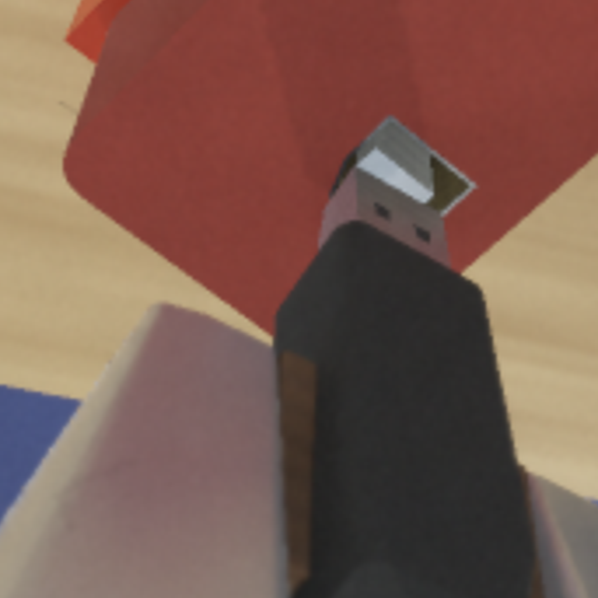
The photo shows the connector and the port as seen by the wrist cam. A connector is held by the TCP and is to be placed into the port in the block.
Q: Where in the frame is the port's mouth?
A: x=395, y=185
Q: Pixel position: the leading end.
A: x=373, y=223
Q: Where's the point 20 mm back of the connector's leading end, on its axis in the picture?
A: x=383, y=372
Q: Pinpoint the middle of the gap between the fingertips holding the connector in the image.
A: x=385, y=432
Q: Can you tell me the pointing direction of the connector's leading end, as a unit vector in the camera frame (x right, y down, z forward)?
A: [-0.02, -0.35, 0.94]
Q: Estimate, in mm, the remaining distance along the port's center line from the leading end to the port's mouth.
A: 2.2 mm
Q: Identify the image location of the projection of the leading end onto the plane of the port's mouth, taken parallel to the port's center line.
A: x=372, y=208
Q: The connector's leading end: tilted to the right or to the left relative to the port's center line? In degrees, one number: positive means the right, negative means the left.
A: -1.0
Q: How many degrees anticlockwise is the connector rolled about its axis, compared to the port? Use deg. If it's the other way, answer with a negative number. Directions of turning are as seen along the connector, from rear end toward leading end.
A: +10.4
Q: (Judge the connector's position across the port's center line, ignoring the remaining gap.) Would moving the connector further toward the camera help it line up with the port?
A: Yes
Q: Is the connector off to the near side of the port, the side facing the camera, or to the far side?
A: far
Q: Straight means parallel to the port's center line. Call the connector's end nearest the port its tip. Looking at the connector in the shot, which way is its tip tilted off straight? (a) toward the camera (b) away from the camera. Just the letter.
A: b
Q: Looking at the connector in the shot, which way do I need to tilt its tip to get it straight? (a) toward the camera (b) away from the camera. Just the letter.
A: a
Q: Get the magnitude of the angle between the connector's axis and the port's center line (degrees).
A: 4.4 degrees
